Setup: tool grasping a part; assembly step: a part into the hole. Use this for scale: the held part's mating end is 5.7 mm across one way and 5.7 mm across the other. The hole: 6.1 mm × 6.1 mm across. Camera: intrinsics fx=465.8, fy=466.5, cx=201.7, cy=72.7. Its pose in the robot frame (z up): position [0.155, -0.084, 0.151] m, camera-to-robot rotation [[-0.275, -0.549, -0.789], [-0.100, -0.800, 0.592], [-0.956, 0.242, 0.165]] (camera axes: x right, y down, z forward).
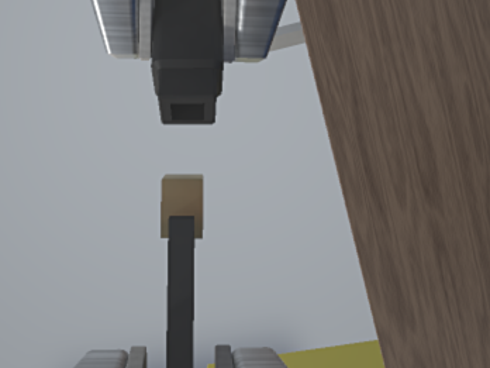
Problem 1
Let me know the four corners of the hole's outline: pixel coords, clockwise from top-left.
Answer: (170, 103), (204, 103), (204, 120), (171, 120)

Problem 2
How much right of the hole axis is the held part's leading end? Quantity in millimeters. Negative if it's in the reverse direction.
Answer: -0.6

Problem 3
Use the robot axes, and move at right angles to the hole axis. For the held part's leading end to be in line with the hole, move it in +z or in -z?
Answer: +z

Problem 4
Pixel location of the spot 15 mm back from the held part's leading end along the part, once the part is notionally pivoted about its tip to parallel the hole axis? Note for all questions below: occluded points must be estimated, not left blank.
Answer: (181, 291)

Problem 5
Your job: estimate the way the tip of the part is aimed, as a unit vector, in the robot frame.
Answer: [0.46, 0.86, -0.23]

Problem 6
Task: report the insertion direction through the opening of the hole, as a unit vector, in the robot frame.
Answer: [0.00, 1.00, -0.09]

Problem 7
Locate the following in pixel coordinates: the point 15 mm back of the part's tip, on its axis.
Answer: (181, 286)

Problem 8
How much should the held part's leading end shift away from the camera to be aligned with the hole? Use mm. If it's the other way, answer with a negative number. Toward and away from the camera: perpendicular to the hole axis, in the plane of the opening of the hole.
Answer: 10.9

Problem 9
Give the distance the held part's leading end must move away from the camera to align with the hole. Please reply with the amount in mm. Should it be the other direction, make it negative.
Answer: 10.9

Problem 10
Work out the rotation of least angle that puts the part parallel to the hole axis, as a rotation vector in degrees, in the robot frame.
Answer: [9, 3, 27]

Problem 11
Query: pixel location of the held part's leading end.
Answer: (183, 176)

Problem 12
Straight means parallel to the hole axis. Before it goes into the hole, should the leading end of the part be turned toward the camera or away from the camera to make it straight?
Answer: away

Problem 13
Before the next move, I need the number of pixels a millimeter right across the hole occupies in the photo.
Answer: 5.5

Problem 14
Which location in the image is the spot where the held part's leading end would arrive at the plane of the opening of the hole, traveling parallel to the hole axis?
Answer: (184, 78)

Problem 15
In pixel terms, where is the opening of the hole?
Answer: (187, 112)

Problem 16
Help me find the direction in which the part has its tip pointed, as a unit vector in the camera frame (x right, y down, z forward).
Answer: [0.01, -0.99, 0.11]
